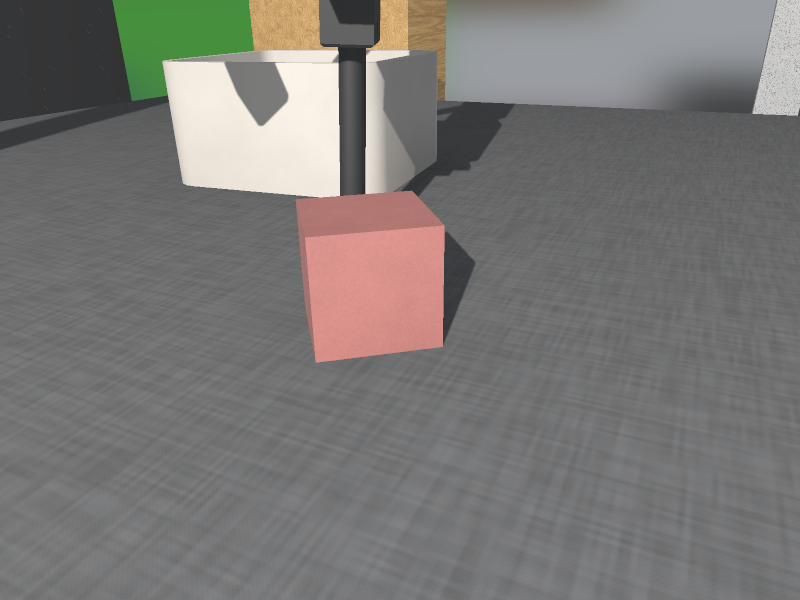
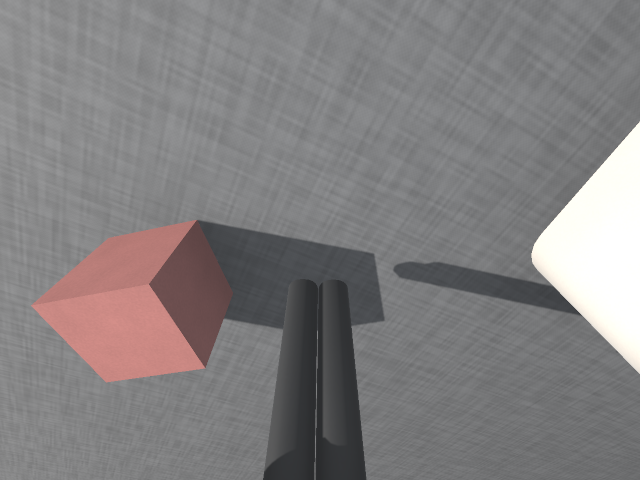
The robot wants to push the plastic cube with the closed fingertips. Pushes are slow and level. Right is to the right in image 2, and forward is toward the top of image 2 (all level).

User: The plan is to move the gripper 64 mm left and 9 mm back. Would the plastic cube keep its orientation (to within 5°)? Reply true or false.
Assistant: true

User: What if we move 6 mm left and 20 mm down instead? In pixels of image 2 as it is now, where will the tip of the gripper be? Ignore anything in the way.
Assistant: [305, 254]

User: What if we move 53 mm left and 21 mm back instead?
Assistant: [185, 324]

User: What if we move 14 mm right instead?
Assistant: [357, 285]

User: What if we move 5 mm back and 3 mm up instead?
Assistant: [318, 303]

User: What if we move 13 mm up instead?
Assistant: [317, 310]
